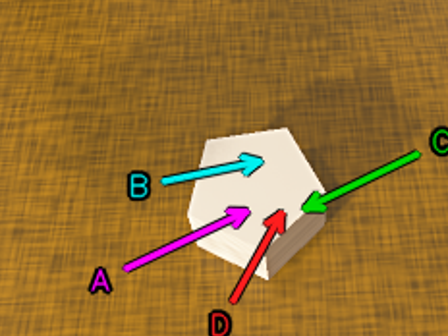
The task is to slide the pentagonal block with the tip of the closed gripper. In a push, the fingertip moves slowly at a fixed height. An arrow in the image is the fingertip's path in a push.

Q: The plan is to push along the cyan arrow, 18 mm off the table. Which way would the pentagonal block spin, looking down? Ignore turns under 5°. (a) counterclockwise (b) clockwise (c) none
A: b
